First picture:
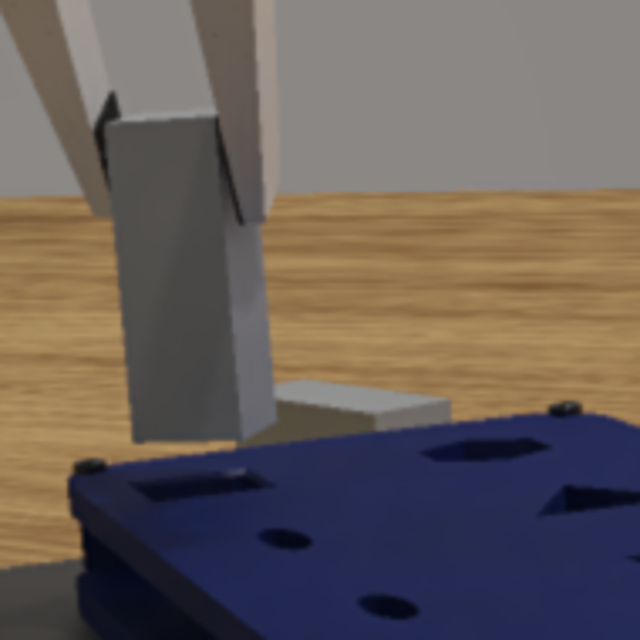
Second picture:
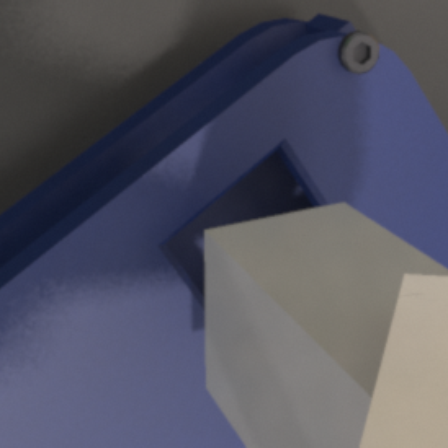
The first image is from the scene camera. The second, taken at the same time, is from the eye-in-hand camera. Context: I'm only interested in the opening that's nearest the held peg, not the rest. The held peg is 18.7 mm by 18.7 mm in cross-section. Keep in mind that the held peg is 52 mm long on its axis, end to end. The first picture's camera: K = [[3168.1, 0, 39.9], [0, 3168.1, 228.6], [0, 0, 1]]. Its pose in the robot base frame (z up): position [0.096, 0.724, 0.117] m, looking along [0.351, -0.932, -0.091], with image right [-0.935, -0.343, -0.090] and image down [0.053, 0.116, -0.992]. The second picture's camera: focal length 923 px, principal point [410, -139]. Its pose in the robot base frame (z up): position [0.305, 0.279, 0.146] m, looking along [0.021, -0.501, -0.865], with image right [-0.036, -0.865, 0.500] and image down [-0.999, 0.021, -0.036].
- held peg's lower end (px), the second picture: [277, 290]
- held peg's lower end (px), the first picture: [205, 432]
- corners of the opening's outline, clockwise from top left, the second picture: [167, 245], [283, 147], [351, 250], [243, 352]
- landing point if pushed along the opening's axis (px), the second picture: [252, 266]
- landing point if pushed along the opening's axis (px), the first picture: [210, 486]
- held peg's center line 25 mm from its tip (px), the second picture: [369, 380]
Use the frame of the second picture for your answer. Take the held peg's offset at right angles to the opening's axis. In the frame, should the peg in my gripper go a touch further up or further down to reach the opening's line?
up
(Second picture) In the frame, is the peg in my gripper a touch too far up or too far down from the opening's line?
down
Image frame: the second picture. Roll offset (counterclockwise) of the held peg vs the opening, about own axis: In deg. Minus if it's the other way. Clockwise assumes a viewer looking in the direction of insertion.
-32
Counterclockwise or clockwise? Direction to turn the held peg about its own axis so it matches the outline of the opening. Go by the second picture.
counterclockwise
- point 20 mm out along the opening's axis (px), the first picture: [191, 364]
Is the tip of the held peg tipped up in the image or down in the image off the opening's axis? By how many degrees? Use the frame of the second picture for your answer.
0°
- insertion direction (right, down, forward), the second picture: [-0.50, 0.04, 0.86]
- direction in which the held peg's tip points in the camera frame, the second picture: [-0.50, 0.04, 0.86]
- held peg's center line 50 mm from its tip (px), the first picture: [179, 127]
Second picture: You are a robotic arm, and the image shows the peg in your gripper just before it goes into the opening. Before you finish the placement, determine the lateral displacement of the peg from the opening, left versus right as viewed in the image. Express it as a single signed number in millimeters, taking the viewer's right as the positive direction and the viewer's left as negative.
-1.6 mm
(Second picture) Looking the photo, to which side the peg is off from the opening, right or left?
Left
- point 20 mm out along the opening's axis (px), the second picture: [326, 304]
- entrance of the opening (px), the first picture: [201, 484]
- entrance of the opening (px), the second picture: [264, 248]
